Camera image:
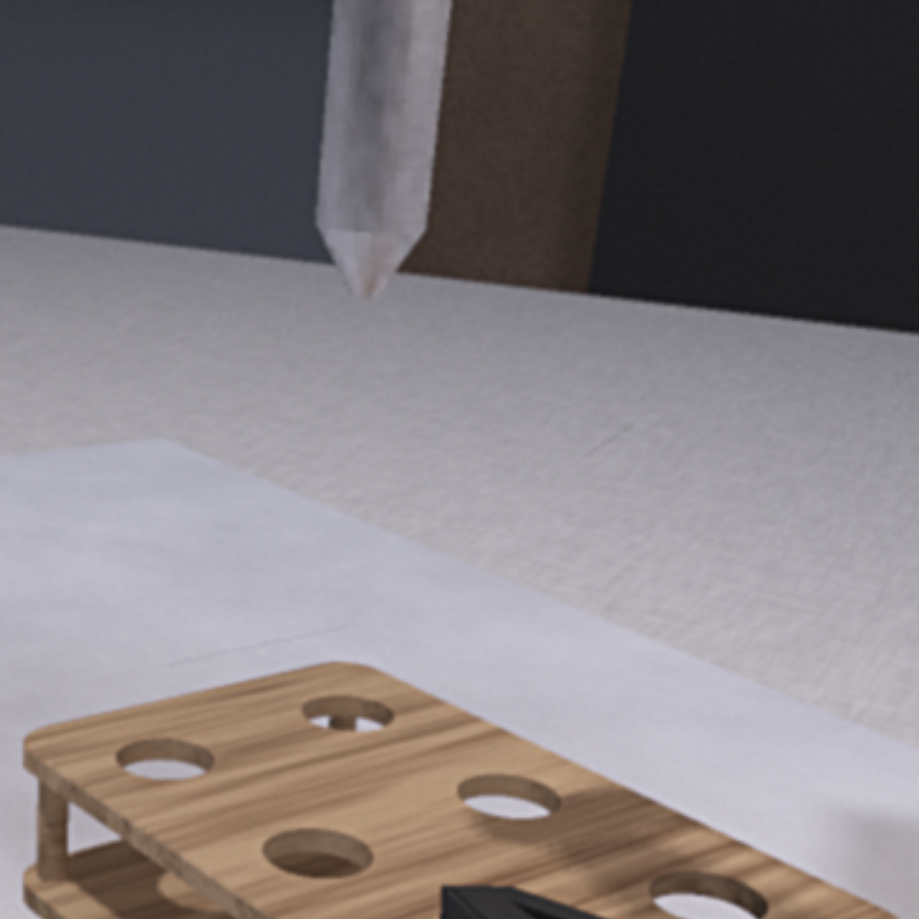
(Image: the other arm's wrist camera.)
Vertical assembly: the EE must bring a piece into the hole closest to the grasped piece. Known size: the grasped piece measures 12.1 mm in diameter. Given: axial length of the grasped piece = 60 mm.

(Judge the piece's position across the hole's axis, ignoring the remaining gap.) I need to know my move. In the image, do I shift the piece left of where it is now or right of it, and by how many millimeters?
Right of it, 0.8 mm

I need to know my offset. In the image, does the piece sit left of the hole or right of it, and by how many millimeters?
Left of it, 0.8 mm

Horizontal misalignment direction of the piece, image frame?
left
